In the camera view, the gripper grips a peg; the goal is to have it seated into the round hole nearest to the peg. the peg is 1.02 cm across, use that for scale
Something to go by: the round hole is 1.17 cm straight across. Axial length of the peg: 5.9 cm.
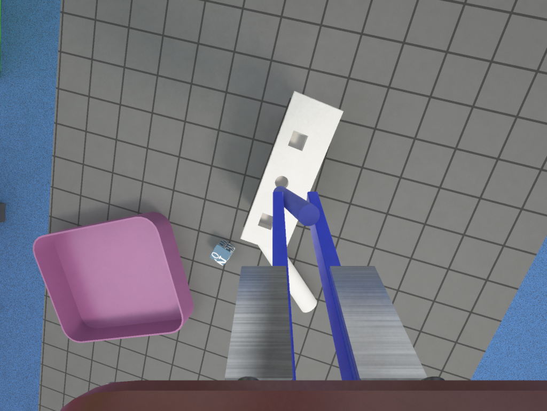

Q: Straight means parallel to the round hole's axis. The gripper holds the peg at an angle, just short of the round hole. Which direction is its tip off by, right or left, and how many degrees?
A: Left, 11 degrees
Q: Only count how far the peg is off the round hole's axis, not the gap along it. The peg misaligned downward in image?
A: Yes
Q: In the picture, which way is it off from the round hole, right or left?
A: left
